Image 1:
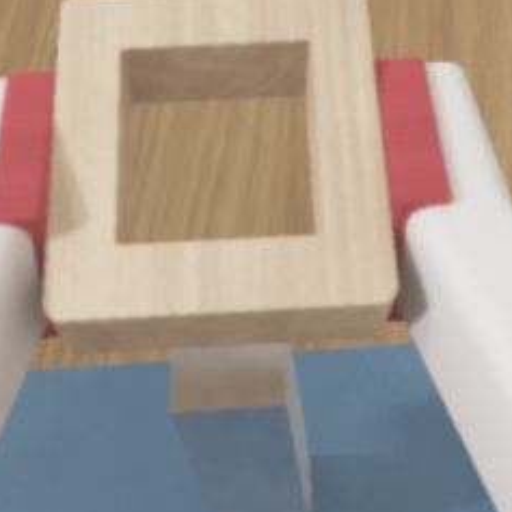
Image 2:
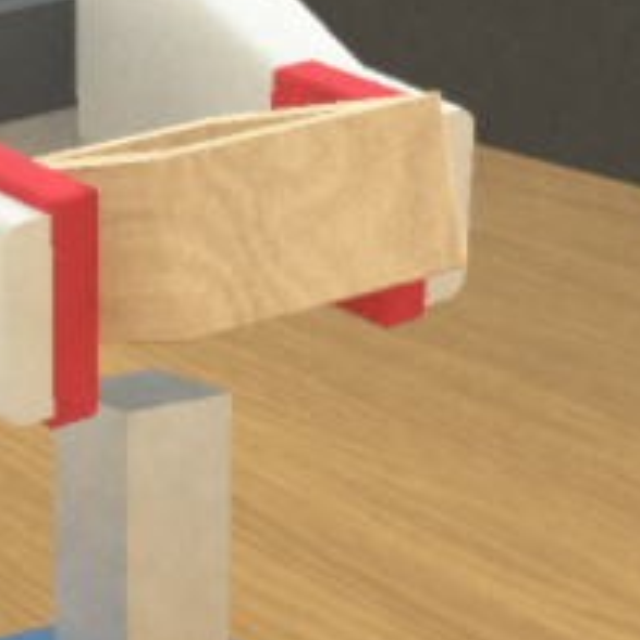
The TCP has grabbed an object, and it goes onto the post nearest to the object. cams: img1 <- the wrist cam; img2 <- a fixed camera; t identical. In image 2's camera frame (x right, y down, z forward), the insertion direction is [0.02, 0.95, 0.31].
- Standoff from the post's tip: 12.0 mm
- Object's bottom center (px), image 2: [220, 304]
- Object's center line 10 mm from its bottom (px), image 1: [219, 159]
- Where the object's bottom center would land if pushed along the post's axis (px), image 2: [219, 419]
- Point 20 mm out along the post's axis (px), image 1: [208, 274]

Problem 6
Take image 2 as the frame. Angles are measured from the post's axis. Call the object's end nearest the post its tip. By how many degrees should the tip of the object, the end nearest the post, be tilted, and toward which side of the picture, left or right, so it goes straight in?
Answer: 10° to the left

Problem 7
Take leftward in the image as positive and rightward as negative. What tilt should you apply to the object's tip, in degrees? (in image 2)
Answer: 10°
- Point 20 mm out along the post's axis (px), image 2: [141, 204]
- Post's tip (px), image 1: [227, 348]
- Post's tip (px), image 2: [141, 389]
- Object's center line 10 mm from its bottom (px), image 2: [203, 207]
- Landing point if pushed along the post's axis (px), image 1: [231, 232]

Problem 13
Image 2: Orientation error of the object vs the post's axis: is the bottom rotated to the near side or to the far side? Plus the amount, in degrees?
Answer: 6 degrees to the near side

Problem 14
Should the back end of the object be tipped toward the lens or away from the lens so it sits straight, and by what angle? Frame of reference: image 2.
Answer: Toward the lens, 6°
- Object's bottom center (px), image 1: [221, 186]

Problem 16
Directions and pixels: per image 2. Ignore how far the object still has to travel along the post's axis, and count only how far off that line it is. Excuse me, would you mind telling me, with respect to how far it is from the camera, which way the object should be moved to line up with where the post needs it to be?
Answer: Farther from the camera

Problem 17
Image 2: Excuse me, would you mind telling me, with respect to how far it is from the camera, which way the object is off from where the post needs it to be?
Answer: Too near the camera
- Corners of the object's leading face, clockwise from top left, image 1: [79, 55], [354, 42], [384, 338], [65, 355]

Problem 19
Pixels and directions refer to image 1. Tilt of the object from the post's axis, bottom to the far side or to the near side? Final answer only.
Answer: Far side

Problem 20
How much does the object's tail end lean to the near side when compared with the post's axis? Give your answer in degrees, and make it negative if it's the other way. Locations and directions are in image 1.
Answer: 12
